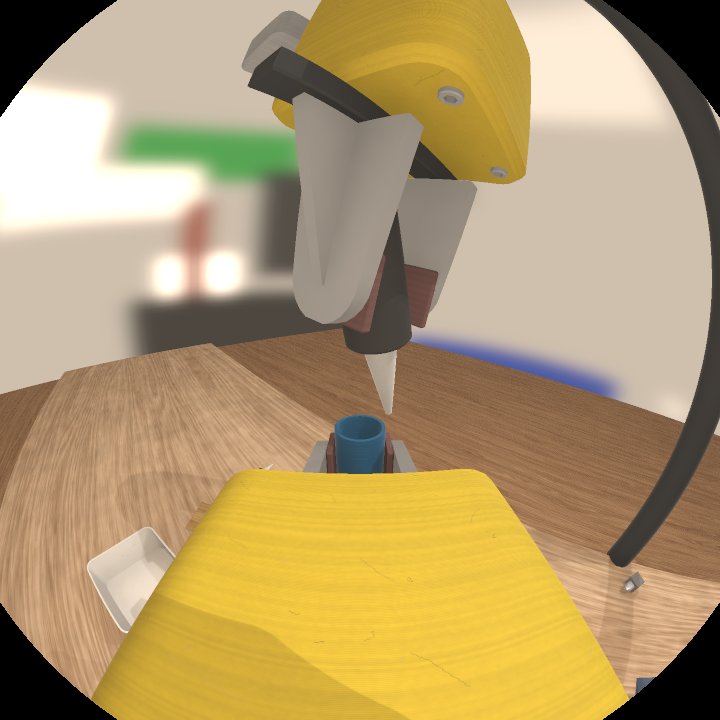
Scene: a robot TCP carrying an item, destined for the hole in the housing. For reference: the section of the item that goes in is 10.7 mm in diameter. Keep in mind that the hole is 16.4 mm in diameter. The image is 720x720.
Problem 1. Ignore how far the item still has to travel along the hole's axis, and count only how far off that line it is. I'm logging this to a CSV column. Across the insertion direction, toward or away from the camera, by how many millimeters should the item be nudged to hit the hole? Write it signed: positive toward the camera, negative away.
-4.8
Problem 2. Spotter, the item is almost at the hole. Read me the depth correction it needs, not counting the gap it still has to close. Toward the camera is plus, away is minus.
-4.8 mm
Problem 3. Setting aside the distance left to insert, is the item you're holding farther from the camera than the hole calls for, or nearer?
Nearer
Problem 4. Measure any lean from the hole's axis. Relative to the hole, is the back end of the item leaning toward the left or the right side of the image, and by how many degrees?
Toward the left side, 9 degrees
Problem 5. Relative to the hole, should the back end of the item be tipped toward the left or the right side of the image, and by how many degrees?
Toward the right side, 9 degrees
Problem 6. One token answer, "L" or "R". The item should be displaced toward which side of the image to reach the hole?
L
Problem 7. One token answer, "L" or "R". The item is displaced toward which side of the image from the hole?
R
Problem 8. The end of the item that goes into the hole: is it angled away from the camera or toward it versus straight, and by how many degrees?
Away from the camera, 10°
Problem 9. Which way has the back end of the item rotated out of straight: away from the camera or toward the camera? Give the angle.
Toward the camera, 10°
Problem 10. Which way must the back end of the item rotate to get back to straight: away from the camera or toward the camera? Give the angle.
Away from the camera, 10°
